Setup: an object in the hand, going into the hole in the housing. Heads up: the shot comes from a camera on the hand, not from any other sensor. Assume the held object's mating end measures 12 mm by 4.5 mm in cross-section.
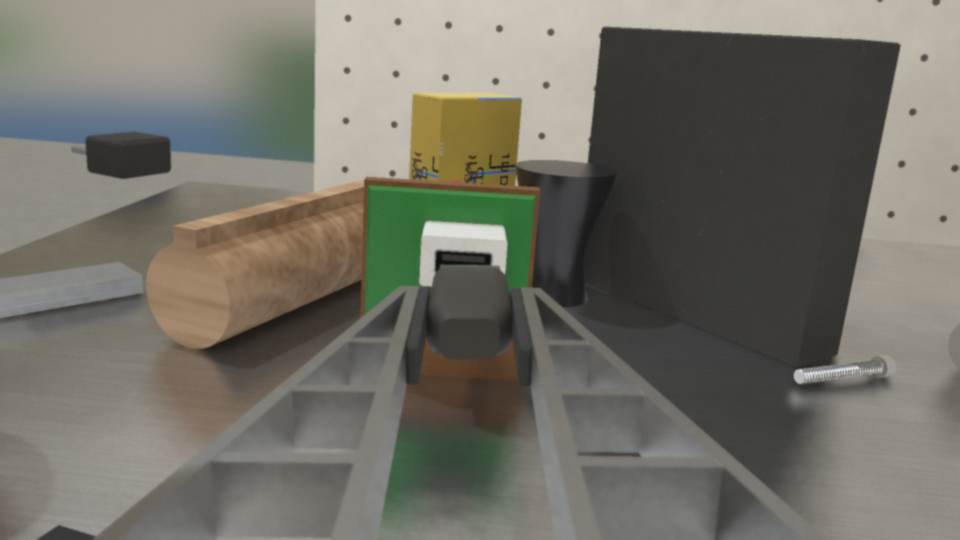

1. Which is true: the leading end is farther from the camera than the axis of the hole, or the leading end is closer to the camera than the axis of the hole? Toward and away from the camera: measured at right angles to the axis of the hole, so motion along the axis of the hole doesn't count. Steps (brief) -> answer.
Leading end at [470, 275], hole at [463, 263]
Gap along the axis ≈ 20.6 mm
Pushed straight in, it lands at [470, 249]
Its miss has a component of 13.6 px closer to the camera
Scale that way ≈ 4.24 px/mm
Offset = 13.6 / 4.24 = 3.2 mm
=> Closer
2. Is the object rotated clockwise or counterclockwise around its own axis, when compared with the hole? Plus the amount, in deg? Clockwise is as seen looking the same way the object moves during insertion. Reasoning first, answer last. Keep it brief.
Across its leading end, its midline runs from [440, 275] to [499, 276]
Matched to the hole, that would run from [440, 273] to [499, 277]
So it's rolled about 3° counterclockwise
=> 3 degrees counterclockwise
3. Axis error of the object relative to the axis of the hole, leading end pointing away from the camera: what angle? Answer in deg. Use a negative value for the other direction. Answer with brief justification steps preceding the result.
Leading end at [470, 275]
30 mm back along its center line: [469, 322]
If it were straight, that would be at [470, 326]
The difference has a component of 3.8 px closer to the camera
At about 5.62 px/mm, that's 3.8 / 5.62 = 0.7 mm
Its rear end leans asin(0.7 / 30) = 1° that way, so its leading end points farther from the camera
=> 1
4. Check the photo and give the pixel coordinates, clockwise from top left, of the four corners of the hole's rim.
[435, 250], [491, 253], [490, 275], [434, 272]
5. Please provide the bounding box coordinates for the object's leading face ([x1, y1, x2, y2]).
[440, 264, 500, 286]
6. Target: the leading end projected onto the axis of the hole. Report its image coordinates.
[462, 290]
